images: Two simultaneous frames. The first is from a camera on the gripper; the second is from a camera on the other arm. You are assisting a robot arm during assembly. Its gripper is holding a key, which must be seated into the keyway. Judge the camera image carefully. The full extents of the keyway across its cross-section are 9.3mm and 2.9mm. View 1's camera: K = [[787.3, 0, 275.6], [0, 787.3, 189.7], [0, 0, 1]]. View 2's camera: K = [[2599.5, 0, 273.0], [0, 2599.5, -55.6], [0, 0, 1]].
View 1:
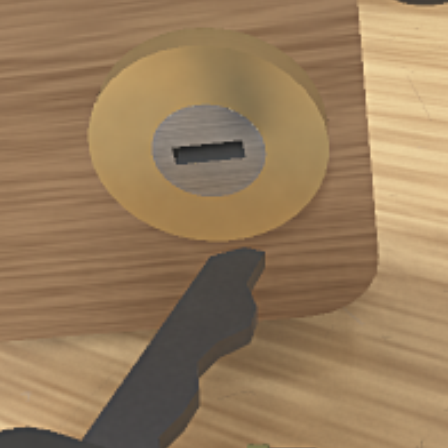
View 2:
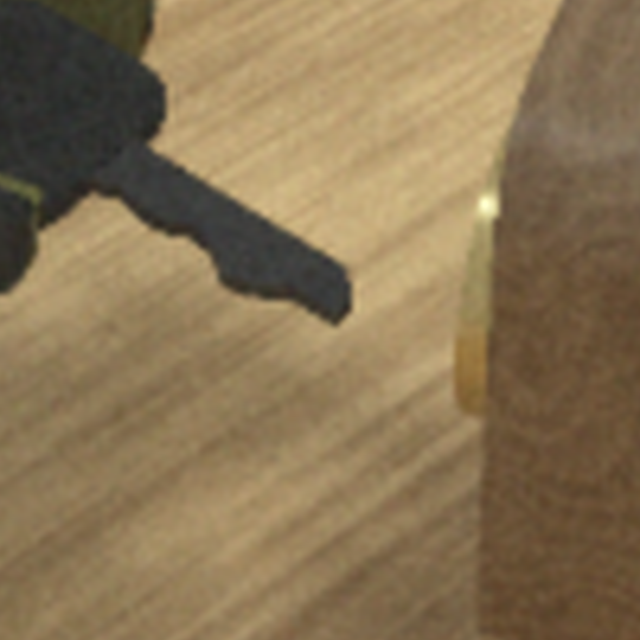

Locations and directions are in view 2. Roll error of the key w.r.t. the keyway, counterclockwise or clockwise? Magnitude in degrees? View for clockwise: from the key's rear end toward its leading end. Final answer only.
Clockwise, 7 deg

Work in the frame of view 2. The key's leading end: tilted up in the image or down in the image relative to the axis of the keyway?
Down

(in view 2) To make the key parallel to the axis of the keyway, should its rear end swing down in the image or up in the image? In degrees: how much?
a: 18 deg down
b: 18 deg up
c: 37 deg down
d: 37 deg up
a

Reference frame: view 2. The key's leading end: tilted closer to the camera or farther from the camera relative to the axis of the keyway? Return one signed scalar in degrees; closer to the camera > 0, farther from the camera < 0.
9

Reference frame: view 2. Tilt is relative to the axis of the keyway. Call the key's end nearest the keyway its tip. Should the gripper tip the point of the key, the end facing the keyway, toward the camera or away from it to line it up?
Away from it
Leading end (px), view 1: (254, 257)
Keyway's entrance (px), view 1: (208, 152)
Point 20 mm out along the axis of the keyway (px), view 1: (193, 259)
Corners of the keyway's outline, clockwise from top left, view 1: (171, 147), (242, 139), (246, 157), (176, 164)
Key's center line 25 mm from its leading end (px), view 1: (159, 410)
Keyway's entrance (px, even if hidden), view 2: (496, 262)
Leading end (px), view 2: (344, 313)
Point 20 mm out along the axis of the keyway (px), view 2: (308, 223)
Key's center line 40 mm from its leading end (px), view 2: (50, 133)
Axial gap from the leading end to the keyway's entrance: 14.2 mm
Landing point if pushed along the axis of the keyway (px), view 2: (479, 342)
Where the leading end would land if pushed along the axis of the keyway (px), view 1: (259, 183)

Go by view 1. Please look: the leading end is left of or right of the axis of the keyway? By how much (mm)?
Right, 7.0 mm

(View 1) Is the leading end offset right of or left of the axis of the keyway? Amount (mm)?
Right, 7.0 mm

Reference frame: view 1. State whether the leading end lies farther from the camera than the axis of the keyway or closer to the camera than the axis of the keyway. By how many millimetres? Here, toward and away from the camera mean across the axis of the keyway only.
Farther, 4.3 mm

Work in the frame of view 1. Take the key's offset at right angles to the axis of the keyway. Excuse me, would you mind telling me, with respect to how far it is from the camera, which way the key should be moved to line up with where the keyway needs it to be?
Nearer the camera
